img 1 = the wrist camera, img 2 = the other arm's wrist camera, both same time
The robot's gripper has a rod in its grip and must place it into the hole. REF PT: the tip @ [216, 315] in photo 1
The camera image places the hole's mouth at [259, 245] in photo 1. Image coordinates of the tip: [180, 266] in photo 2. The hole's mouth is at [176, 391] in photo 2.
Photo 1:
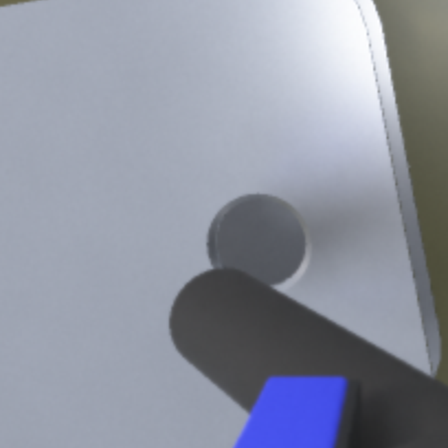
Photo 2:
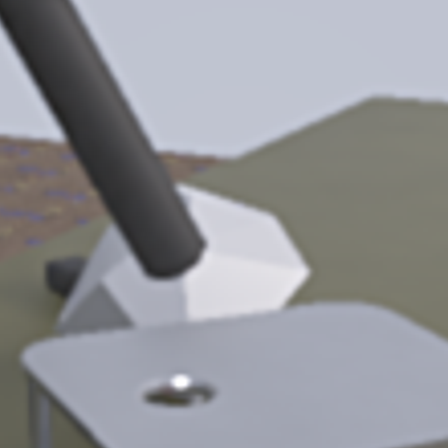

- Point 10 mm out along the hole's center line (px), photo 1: [248, 258]
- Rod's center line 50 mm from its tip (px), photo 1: [354, 412]
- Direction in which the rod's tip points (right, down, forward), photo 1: [-0.50, -0.12, 0.86]
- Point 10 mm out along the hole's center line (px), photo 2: [176, 346]
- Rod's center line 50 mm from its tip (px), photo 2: [62, 59]
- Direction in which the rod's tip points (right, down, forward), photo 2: [0.45, 0.82, 0.35]
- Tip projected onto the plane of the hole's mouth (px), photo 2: [180, 383]
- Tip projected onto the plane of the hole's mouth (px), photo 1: [248, 275]
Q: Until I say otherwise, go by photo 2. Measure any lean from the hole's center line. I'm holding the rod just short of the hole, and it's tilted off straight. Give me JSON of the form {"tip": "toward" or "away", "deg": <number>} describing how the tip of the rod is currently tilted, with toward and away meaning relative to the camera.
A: {"tip": "away", "deg": 8}
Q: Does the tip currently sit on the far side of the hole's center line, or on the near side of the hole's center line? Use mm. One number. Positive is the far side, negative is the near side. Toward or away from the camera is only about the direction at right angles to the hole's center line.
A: +5
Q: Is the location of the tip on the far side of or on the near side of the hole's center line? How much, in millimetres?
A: Far side, 5 mm
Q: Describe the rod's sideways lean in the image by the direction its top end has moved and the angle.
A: Left, 28°
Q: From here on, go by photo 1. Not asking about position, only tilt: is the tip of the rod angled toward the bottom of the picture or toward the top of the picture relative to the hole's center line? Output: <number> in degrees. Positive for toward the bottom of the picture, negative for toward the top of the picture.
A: +1
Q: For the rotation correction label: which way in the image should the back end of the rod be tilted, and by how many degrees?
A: Left, 29°
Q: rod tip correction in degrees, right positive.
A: 29
